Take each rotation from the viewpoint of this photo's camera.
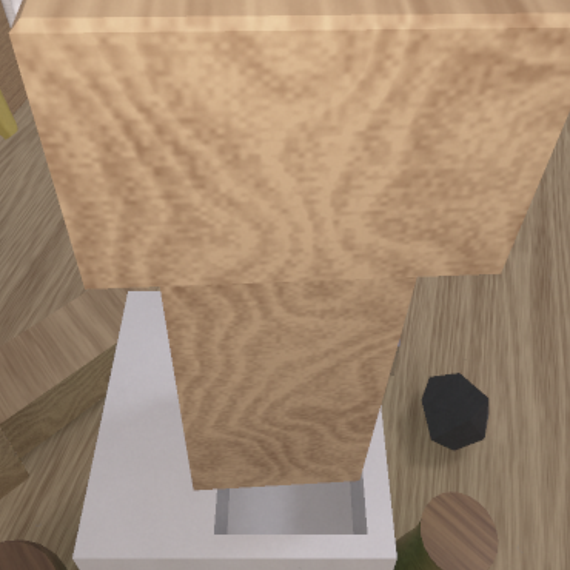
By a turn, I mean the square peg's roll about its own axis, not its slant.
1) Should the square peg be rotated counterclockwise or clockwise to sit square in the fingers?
Clockwise
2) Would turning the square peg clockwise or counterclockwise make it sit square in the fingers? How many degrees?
Clockwise, 3.8°
